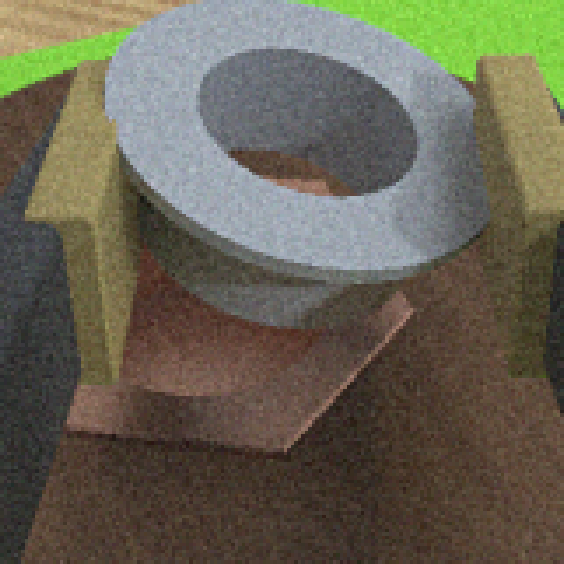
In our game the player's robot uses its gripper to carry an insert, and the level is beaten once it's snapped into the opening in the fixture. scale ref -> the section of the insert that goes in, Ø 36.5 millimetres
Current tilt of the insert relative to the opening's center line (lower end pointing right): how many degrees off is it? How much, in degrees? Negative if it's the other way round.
-15
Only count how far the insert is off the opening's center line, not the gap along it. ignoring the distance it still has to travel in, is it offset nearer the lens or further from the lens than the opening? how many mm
nearer the lens, 3.9 mm
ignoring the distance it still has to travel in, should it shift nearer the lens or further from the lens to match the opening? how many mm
further from the lens, 3.9 mm
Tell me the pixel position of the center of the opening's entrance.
(200, 292)
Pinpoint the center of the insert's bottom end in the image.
(275, 219)
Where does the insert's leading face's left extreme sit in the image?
(133, 201)
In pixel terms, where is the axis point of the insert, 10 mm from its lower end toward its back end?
(294, 162)
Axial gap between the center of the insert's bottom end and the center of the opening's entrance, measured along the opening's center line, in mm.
16.8 mm
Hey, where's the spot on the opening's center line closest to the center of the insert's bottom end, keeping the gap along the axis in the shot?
(191, 204)
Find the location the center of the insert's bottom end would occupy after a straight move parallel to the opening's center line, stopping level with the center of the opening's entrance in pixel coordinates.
(279, 308)
